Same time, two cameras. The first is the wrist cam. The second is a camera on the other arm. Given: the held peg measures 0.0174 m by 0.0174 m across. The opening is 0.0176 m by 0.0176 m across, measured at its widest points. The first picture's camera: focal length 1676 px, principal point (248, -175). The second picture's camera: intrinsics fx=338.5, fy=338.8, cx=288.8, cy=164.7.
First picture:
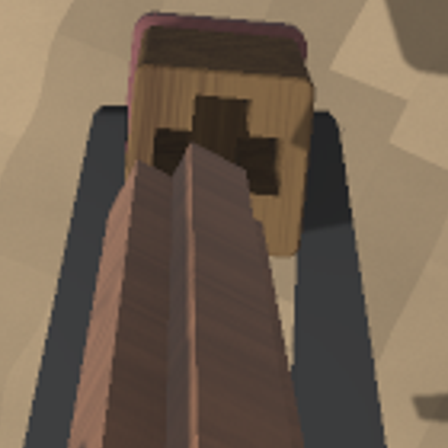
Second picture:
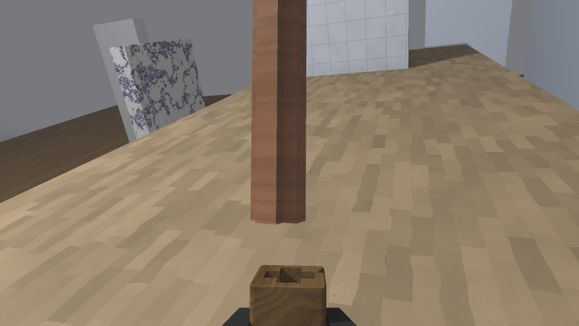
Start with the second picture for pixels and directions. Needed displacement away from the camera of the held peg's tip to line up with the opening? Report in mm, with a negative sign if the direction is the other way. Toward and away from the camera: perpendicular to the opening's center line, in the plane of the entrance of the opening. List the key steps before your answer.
The second picture: leading end at (277, 220), opening at (289, 274)
The first picture: leading end at (185, 218), opening at (217, 162)
Let g be the gap along the axis, d the offset away from the second picture's camera, and s the offset to the right in the second picture
s ≈ -4.2 mm
In the second picture it looks 17.6 mm out along the axis: 0.96 g + 0.28 d = 17.6
In the first picture it looks 6.5 mm out along the axis: 0.22 g - 0.97 d + 0.08 s = 6.5
Solving: g = 19.1 mm, d = -2.7 mm
=> 2.7

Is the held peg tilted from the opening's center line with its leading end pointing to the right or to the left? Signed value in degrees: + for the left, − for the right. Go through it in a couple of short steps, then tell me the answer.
Leading end at (277, 220)
50 mm back along its center line: (279, 76)
If it were straight, that would be at (278, 76)
The difference has a component of 0.8 px to the right
At about 2.87 px/mm, that's 0.8 / 2.87 = 0.3 mm
Its back end leans asin(0.3 / 50) = 0° that way
=> 0

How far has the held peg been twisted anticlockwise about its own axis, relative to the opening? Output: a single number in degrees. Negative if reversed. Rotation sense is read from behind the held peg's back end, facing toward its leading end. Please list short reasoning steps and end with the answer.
Across its leading end, its midline runs from (256, 219) to (301, 222)
Matched to the opening, that would run from (252, 220) to (303, 221)
So it's rolled about 22° clockwise
=> -22
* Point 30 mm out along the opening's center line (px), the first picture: (221, 219)
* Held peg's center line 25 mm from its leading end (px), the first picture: (186, 276)
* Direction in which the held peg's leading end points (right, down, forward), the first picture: [-0.04, -0.02, 1.00]
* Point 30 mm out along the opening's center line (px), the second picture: (290, 188)
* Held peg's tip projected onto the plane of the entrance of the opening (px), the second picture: (277, 276)
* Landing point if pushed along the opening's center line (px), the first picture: (186, 181)

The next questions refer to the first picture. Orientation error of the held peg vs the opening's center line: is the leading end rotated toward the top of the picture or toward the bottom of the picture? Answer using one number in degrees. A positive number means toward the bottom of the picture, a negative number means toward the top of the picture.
0
